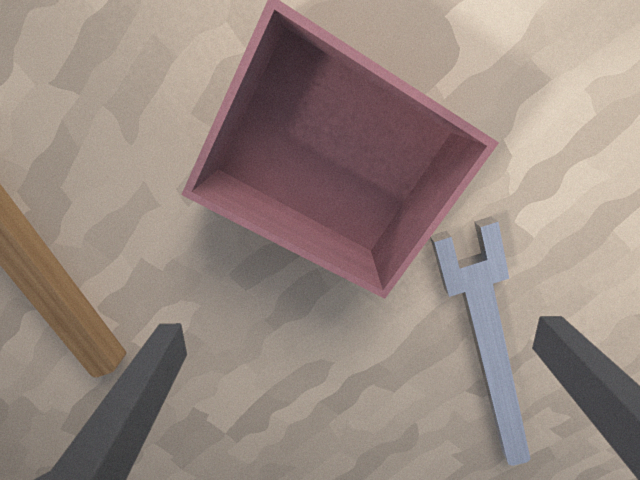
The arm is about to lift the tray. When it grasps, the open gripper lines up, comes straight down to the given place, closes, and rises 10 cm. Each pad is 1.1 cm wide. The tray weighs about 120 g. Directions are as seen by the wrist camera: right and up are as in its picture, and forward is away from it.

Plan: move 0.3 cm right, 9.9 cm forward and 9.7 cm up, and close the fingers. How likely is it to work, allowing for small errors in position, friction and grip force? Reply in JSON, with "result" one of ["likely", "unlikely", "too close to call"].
{"result": "unlikely"}
